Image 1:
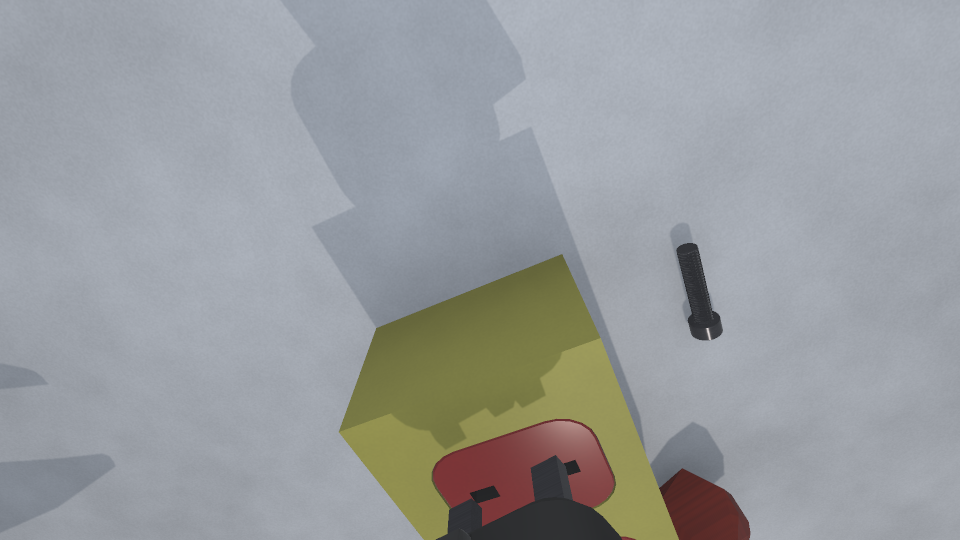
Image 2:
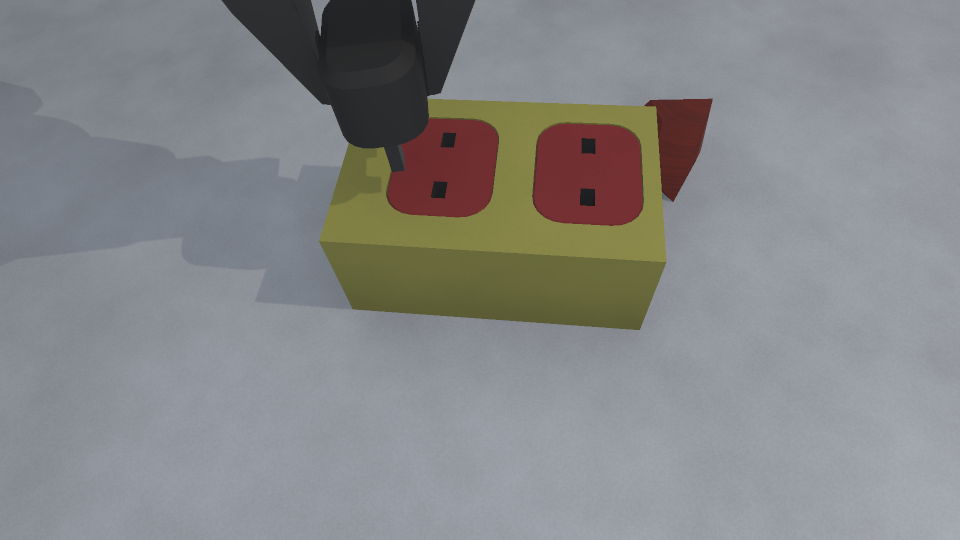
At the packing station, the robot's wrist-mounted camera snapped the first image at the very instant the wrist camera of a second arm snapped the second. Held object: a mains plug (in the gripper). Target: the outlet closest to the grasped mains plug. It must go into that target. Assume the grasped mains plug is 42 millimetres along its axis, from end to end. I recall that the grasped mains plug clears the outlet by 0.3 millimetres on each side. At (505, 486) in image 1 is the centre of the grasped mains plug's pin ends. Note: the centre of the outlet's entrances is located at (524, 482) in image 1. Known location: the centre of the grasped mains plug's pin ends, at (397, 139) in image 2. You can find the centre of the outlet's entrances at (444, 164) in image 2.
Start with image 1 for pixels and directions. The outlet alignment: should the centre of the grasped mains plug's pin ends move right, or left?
Right
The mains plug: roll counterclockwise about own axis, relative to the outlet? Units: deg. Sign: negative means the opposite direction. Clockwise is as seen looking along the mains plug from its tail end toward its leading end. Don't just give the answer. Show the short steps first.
Across its leading end, its midline runs from (454, 512) to (560, 458)
Matched to the outlet, that would run from (447, 504) to (566, 467)
So it's rolled about 12° counterclockwise
=> +12
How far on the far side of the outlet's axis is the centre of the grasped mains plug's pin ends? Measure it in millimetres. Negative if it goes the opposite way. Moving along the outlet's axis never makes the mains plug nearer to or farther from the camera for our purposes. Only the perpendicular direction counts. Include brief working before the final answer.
Image 1: leading end at (505, 486), outlet at (524, 482)
Image 2: leading end at (397, 139), outlet at (444, 164)
Let g be the gap along the axis, d the offset away from image 1's camera, and s the offset to the right in image 1
s ≈ -4.5 mm
In image 1 it looks 0.5 mm out along the axis: 0.79 g + 0.62 d + 0.01 s = 0.5
In image 2 it looks 9.8 mm out along the axis: 0.68 g - 0.4 d + 0.62 s = 9.8
Solving: g = 10.9 mm, d = -13.0 mm
=> -13.0
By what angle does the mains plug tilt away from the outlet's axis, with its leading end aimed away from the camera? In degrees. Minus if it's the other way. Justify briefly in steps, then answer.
Leading end at (505, 486)
10 mm back along its center line: (508, 529)
If it were straight, that would be at (508, 530)
The difference has a component of 1.2 px toward the camera
At about 3.23 px/mm, that's 1.2 / 3.23 = 0.4 mm
Its tail end leans asin(0.4 / 10) = 2° that way, so its leading end points away from the camera
=> +2
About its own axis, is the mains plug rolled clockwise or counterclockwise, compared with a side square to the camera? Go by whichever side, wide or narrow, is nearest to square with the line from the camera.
Counterclockwise
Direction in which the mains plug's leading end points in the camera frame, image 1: [0.01, -0.40, 0.92]
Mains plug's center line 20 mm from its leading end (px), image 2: (383, 90)
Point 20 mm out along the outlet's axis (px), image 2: (437, 119)
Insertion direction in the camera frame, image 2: [0.05, 0.53, 0.85]
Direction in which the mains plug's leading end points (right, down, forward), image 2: [0.09, 0.53, 0.84]
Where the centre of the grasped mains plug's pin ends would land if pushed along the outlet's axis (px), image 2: (403, 162)
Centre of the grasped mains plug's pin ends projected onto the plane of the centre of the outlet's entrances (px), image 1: (502, 446)
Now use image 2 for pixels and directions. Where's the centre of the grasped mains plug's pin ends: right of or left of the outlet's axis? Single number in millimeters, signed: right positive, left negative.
-13.3
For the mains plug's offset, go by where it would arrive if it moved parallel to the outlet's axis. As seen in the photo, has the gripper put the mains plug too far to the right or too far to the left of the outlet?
It has put it too far to the left.
